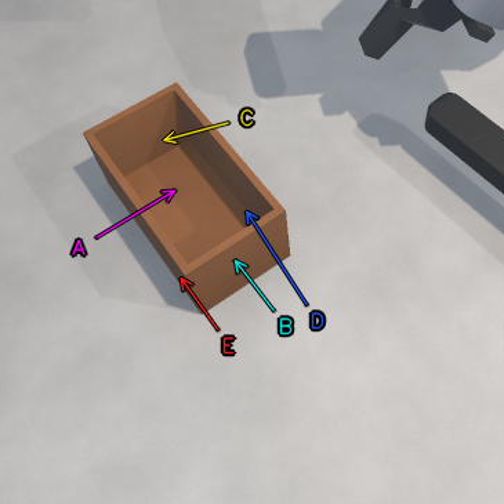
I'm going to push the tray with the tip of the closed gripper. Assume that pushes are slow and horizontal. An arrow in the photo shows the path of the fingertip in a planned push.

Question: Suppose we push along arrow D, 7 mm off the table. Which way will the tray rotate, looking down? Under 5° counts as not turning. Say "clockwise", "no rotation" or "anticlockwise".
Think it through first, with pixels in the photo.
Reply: The push goes from [306, 304] to [246, 212].
In the photo, it goes mostly up.
The center of mass is at [190, 199]. Projected to the push's height, it's at [194, 212].
The push's line passes right of the center of mass.
Pushing up, right of the center of mass, turns it counterclockwise.
Answer: anticlockwise
